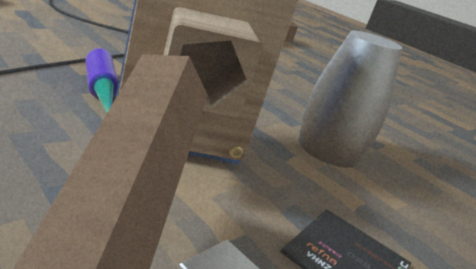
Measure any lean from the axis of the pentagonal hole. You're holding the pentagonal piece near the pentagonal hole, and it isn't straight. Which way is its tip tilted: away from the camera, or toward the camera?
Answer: toward

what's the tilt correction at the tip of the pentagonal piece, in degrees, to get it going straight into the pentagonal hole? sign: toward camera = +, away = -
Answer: -11°

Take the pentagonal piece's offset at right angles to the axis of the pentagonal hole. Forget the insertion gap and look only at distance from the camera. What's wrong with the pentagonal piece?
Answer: Too close to the camera.

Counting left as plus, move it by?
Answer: -15 mm

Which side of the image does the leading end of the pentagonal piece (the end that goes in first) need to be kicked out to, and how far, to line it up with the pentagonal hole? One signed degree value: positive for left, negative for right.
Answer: 16°
